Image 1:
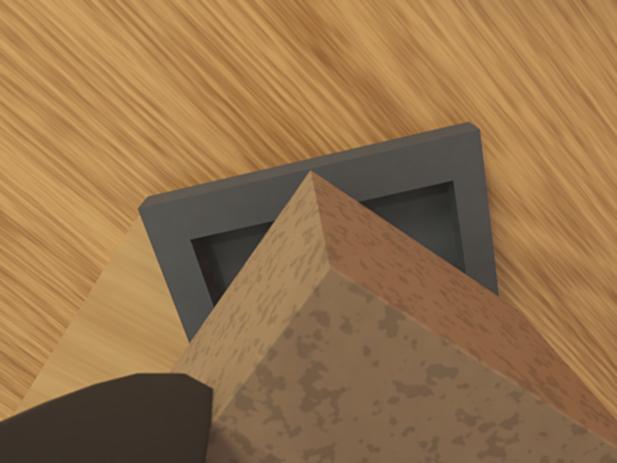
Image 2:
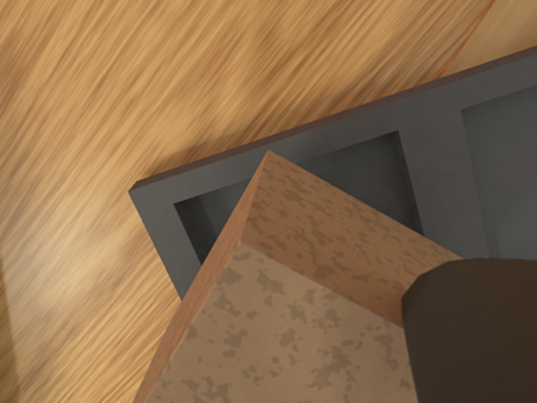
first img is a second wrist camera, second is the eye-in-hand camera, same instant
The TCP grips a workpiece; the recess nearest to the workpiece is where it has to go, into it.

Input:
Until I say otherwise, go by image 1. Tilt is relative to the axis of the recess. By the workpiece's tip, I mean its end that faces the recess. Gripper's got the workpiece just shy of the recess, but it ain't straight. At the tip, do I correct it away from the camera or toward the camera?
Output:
Toward
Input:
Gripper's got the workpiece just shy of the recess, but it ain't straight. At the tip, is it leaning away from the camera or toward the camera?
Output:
Away
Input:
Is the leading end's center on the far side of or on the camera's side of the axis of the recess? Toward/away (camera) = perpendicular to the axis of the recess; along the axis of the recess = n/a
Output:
Camera's side
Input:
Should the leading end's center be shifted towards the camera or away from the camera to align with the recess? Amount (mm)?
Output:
Away, 2.7 mm
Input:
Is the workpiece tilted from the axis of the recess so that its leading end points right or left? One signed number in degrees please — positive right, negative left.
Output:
-2
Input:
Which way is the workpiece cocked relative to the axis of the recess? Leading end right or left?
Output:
Left
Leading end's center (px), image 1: [342, 342]
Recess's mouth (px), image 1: [346, 323]
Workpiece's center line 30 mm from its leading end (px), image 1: [359, 430]
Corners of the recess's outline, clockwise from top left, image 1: [189, 239], [453, 180], [483, 396], [259, 438]
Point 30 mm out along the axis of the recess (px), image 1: [357, 403]
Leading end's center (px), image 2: [311, 296]
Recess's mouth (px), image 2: [316, 266]
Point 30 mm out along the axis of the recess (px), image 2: [327, 332]
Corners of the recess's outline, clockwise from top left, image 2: [172, 203], [398, 129], [446, 323], [251, 375]
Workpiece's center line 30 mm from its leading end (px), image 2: [313, 375]
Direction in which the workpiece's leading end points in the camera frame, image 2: [0.08, -0.35, 0.93]
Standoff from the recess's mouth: 12.3 mm
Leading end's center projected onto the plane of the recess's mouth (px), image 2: [308, 272]
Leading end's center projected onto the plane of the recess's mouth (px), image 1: [339, 314]
